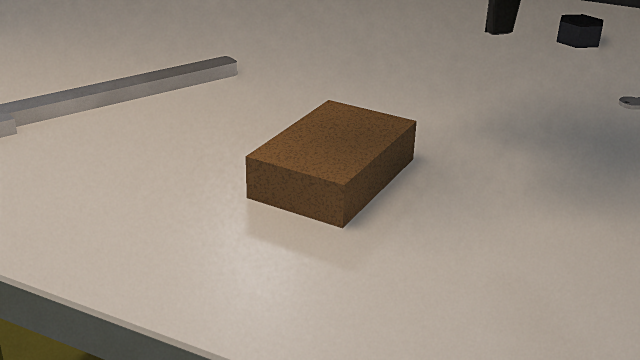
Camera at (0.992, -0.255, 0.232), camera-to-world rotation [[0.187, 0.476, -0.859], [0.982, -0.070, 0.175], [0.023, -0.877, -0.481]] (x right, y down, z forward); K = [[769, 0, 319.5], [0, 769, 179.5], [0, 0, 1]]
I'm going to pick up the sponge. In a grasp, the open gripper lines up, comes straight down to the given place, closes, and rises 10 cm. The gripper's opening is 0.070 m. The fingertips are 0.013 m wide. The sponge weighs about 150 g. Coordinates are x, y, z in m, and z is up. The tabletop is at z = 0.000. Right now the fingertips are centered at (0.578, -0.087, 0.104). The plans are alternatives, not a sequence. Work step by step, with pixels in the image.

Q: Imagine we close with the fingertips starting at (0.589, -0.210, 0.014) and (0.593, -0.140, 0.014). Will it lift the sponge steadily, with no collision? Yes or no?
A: Open fingertips: (259, 172) and (374, 167)
Their height above the table: 0.014 m
Way in: a finger hits the sponge at (258, 157).
Answer: No

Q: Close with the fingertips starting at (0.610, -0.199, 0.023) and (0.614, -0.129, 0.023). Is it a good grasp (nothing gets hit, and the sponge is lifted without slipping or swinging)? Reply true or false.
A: Open fingertips: (281, 174) and (402, 169)
Their height above the table: 0.023 m
Way in: a finger hits the sponge at (281, 167).
Answer: false
